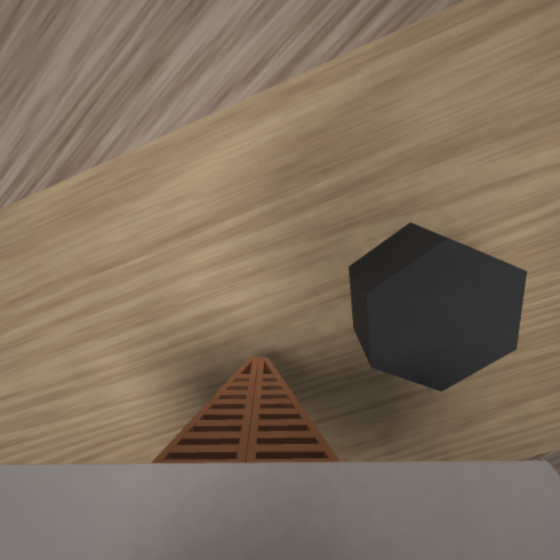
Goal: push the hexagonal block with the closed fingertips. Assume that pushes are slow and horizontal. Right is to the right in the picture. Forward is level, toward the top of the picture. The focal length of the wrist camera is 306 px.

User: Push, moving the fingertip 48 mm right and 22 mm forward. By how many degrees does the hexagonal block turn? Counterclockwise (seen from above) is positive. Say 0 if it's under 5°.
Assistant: 0
